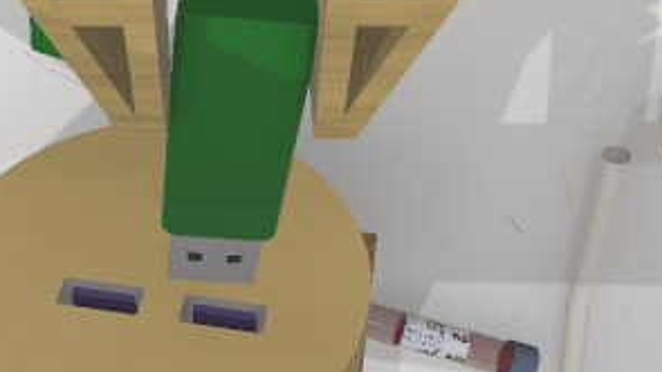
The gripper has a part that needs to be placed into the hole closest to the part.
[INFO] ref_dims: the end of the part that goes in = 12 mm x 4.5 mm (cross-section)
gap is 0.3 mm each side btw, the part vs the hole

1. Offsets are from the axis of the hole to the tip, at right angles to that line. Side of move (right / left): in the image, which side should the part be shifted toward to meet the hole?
Right
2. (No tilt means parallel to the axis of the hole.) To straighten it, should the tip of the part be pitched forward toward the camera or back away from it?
The tip should be pitched forward toward the camera.
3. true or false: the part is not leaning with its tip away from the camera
false
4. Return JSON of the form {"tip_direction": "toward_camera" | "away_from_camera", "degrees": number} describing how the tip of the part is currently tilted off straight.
{"tip_direction": "away_from_camera", "degrees": 2}
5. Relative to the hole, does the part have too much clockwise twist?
No.
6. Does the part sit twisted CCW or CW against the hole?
It sits twisted 10° CCW.
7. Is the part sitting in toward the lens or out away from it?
out
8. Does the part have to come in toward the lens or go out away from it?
in
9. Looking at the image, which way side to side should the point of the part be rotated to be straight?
Right
